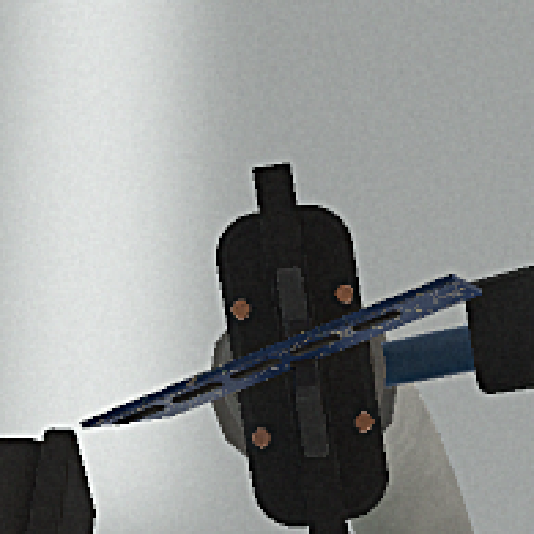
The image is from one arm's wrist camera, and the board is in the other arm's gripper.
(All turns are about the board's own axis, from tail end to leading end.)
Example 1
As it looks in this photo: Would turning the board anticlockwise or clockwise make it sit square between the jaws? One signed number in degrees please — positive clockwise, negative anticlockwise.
12
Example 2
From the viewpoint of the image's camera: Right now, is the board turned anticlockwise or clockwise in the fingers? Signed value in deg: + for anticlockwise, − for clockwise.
12
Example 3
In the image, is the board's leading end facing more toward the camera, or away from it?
toward
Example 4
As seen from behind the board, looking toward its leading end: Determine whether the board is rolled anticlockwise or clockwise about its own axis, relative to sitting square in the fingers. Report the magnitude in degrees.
12° clockwise
